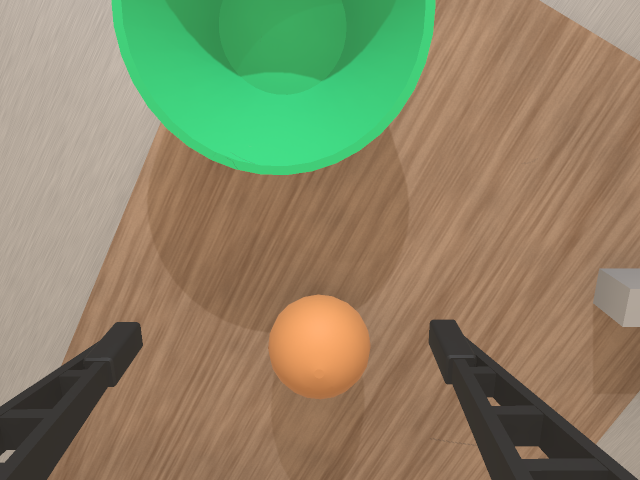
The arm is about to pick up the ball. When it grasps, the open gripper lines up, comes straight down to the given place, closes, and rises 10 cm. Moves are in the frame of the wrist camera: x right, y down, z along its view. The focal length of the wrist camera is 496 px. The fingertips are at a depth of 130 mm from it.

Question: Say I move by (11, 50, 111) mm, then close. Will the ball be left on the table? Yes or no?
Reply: Yes

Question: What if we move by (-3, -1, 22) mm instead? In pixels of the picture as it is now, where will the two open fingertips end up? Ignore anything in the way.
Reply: (156, 318) and (401, 316)

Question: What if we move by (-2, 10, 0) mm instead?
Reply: (135, 374) and (421, 372)

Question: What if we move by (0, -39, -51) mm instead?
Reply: (29, 148) and (498, 143)

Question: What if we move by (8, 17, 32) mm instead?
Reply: (200, 367) and (430, 366)

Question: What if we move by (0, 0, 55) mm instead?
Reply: (195, 306) and (396, 304)

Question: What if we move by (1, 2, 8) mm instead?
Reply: (157, 337) and (427, 334)

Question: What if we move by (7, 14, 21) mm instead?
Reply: (190, 367) and (436, 365)
